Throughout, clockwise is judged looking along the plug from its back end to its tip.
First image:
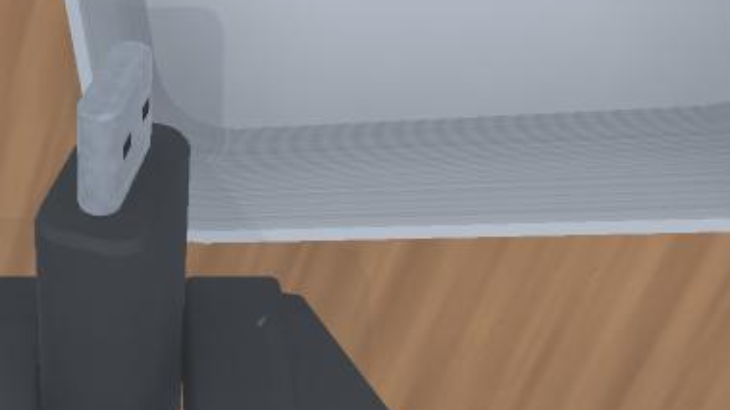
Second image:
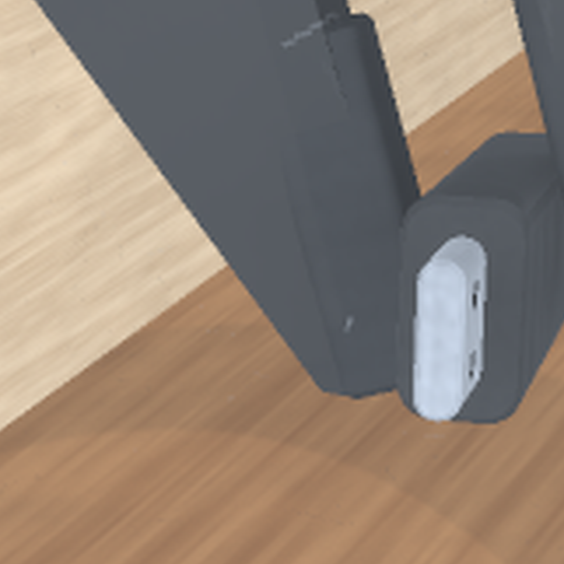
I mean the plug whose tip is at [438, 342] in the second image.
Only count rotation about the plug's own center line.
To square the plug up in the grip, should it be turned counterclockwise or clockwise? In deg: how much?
18 deg clockwise
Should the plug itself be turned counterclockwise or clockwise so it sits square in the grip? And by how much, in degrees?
18 deg clockwise
